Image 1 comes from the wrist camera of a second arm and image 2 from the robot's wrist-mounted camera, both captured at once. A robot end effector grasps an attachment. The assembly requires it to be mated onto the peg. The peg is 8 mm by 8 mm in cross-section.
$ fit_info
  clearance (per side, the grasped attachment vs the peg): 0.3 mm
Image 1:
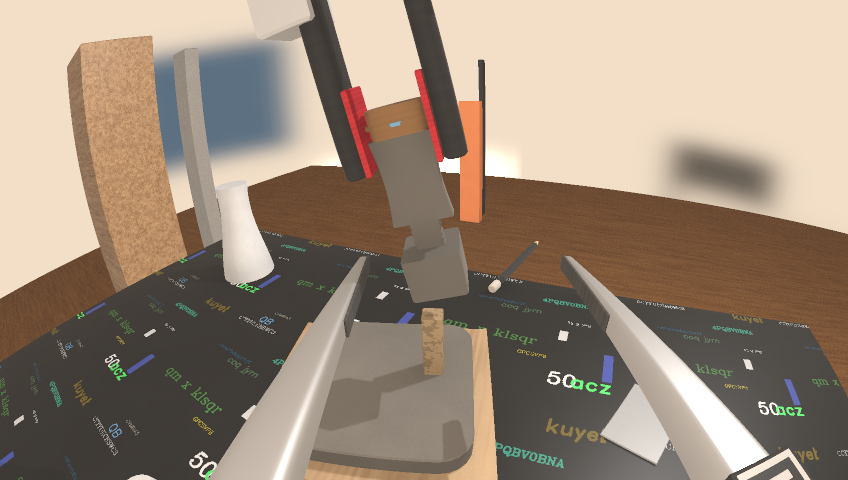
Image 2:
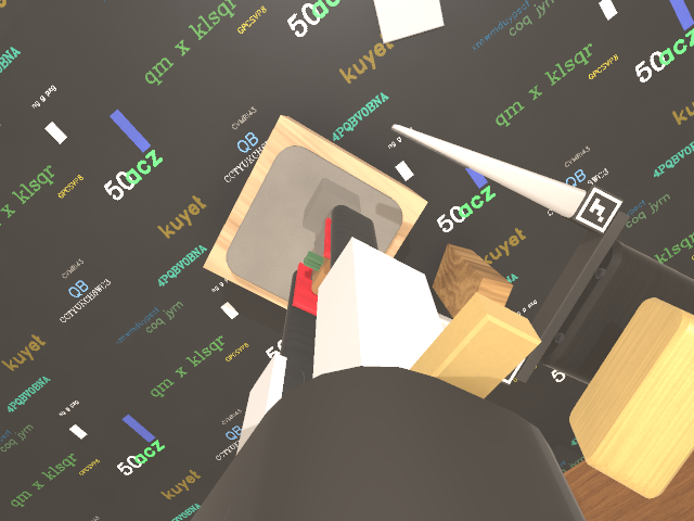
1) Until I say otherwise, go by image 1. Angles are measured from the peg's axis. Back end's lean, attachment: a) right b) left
b
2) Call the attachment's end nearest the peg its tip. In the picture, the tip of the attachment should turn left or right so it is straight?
left
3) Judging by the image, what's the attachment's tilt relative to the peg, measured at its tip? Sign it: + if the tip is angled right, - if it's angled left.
12°
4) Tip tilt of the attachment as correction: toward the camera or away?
As correction, the tip should be tilted 4° toward the camera.
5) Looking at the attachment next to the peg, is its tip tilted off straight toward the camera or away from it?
Its tip is tilted off away from the camera.
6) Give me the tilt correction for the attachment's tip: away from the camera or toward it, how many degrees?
Toward the camera, 4°
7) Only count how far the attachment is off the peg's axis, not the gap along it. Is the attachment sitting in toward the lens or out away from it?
in
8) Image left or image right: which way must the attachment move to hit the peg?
Image left
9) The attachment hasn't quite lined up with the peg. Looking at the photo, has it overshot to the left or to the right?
It has overshot to the right.
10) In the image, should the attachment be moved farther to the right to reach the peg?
No
